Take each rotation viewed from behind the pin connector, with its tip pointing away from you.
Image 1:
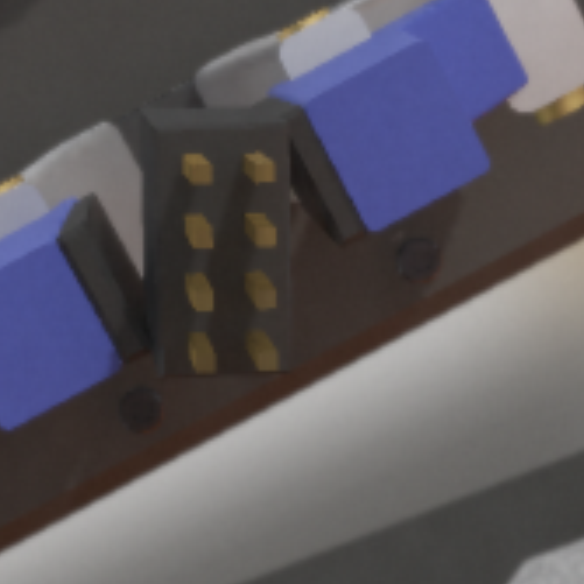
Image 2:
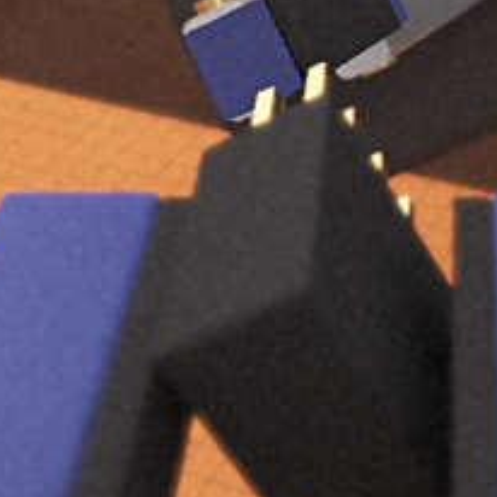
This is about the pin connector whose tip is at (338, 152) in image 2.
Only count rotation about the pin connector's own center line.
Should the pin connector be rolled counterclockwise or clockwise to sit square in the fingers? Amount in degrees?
clockwise, 27°
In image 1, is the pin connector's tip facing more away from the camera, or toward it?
toward
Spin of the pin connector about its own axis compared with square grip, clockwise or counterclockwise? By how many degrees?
counterclockwise, 27°
